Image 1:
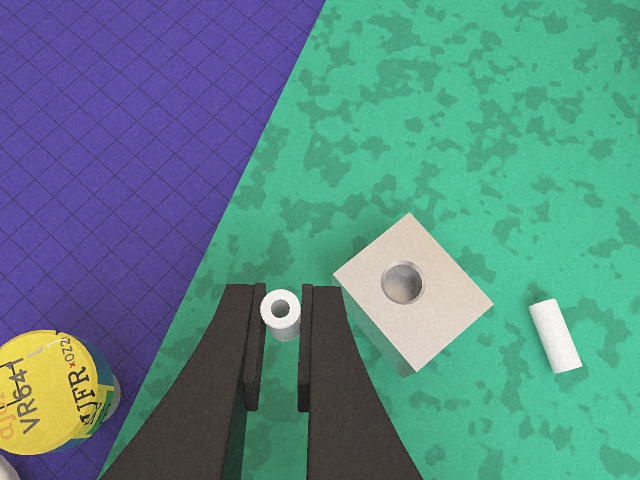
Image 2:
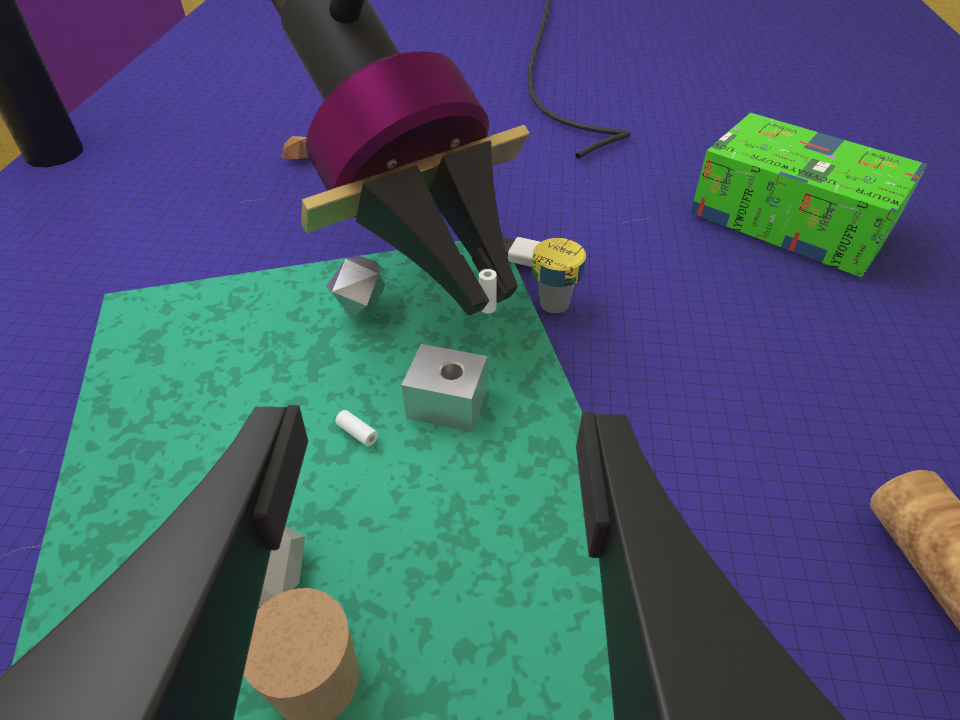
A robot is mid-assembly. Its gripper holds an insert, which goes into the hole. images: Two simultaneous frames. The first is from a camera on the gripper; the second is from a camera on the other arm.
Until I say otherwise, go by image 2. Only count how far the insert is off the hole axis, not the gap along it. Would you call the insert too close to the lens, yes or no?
No
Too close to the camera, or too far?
Too far.
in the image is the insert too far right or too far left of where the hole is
too far right
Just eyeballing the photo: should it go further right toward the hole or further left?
It should go further left.
